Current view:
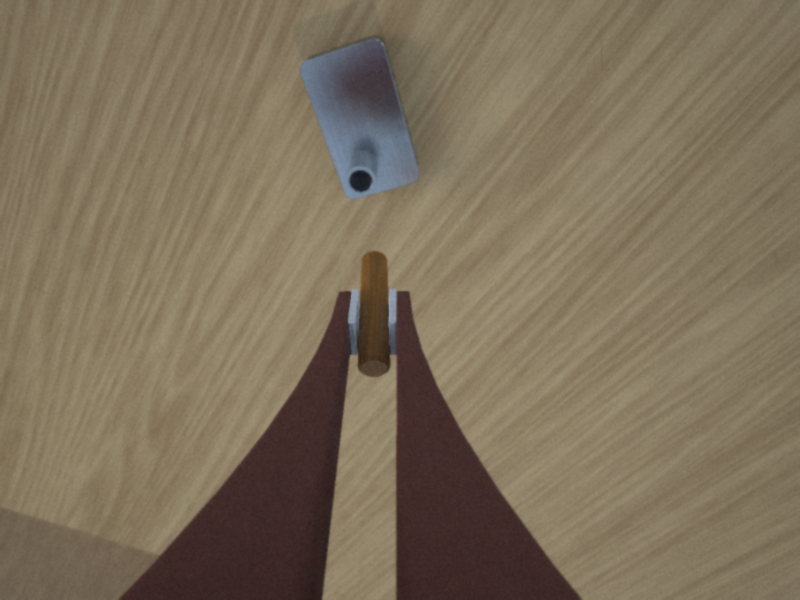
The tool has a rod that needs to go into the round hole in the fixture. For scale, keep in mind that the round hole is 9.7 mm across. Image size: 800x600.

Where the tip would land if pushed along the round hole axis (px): (380, 186)
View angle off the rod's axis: 38 degrees
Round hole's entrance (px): (360, 181)
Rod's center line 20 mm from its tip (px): (374, 301)
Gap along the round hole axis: 66.5 mm
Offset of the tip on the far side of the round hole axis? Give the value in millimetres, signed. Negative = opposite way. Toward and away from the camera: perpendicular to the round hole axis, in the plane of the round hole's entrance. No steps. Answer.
+0.9
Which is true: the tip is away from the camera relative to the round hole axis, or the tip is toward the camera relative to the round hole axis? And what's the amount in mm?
Away, 0.9 mm
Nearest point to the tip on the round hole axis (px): (348, 254)
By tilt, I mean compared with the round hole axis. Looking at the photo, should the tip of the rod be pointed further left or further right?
It should be pointed further right.
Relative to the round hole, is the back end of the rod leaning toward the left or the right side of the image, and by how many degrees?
Toward the right side, 3 degrees
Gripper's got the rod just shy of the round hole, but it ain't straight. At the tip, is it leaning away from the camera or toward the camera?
Toward
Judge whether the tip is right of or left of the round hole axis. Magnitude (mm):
Right, 8.7 mm
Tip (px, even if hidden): (374, 260)
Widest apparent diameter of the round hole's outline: 22 px
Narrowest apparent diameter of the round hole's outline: 21 px
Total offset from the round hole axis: 8.8 mm
